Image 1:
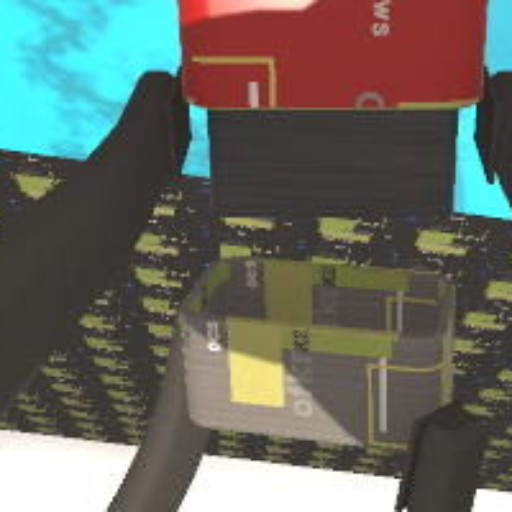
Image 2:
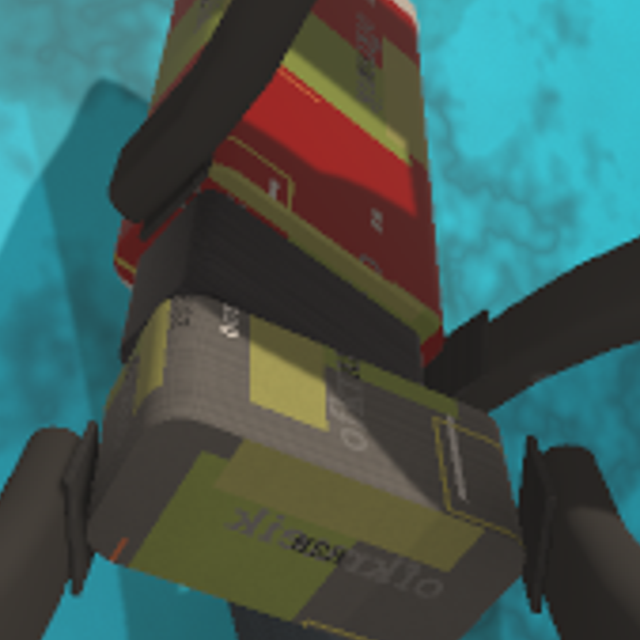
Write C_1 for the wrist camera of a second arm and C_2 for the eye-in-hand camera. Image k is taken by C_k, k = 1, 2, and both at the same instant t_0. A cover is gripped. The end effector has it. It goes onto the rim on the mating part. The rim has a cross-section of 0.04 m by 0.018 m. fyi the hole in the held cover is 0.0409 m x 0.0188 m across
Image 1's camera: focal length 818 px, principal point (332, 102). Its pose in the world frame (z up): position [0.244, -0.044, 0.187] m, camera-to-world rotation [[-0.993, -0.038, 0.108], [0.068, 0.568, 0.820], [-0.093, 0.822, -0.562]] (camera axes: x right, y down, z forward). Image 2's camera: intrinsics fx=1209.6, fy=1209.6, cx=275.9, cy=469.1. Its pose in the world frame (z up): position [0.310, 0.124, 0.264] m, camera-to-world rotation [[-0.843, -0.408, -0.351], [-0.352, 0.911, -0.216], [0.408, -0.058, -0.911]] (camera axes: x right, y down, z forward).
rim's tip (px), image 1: (332, 193)
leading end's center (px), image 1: (319, 293)
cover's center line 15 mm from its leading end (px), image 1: (322, 370)
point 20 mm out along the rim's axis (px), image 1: (332, 293)
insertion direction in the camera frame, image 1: [0.00, -0.94, -0.33]
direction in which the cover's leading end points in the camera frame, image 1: [-0.02, -0.96, -0.29]
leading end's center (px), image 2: (305, 422)
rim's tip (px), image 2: (276, 395)
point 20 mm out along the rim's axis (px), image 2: (268, 506)
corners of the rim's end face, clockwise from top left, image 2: (193, 269), (435, 432), (345, 502), (110, 357)
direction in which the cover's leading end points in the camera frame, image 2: [-0.01, -0.69, 0.73]
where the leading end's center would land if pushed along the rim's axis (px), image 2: (308, 346)
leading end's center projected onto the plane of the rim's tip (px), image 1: (319, 217)
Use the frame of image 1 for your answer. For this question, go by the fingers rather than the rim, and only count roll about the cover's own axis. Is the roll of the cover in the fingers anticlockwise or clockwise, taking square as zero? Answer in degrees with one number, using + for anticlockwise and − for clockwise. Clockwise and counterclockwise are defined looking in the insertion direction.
-27
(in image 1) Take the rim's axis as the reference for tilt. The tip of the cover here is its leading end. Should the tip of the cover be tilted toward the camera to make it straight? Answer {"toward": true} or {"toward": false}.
{"toward": true}
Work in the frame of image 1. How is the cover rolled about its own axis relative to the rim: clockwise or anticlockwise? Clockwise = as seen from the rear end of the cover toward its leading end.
anticlockwise
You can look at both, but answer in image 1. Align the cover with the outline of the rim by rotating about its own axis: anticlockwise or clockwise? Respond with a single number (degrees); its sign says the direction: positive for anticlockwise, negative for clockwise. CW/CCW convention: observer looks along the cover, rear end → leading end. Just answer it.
-12
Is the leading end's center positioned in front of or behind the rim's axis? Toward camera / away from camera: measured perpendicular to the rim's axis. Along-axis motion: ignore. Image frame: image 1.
in front
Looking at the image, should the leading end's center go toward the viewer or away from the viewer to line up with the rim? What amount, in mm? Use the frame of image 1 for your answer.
9.0 mm away
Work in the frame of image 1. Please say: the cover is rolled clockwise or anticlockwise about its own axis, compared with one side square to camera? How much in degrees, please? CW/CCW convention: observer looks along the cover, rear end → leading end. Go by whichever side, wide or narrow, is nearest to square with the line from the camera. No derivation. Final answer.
14° anticlockwise
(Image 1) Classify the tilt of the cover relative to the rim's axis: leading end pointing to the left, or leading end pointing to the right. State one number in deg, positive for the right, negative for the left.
-1
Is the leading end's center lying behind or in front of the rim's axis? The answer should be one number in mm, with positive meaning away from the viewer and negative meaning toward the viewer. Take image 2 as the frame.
-8.5
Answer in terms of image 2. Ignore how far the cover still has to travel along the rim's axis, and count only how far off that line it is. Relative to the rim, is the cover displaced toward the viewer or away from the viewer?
Toward the viewer
